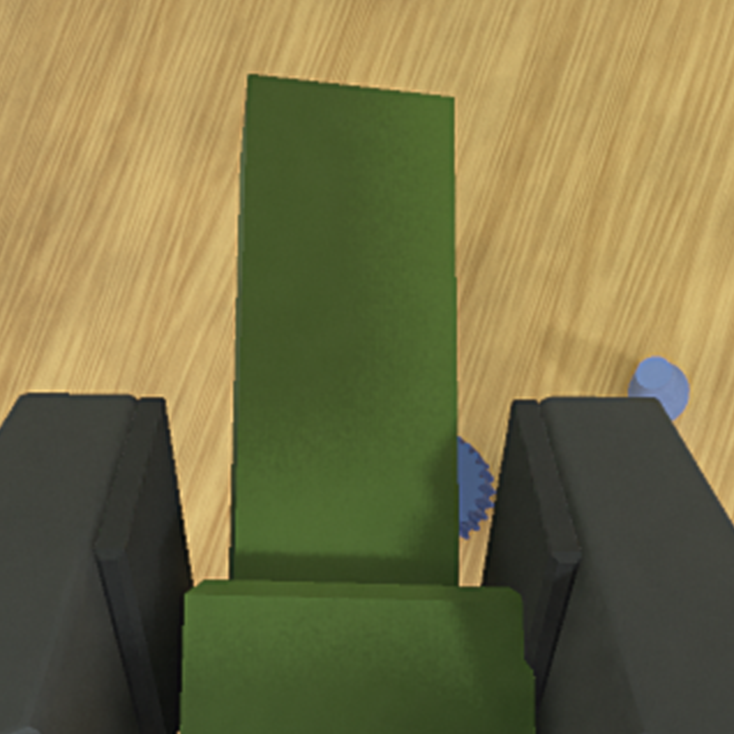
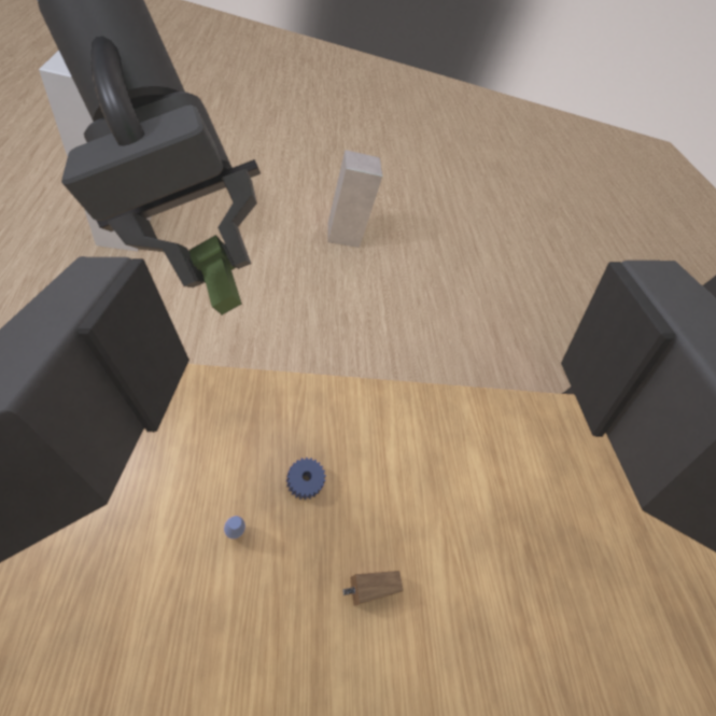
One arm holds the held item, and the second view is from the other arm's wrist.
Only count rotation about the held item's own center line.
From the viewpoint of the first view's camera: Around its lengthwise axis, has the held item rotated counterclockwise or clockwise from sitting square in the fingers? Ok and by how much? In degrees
9 degrees clockwise
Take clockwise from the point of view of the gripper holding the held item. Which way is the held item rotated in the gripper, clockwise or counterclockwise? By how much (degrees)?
9 degrees clockwise
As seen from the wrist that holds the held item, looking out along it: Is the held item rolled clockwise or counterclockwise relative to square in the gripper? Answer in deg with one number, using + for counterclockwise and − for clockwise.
-9
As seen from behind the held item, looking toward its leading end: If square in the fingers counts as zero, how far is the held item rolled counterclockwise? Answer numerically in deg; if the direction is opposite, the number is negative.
-9
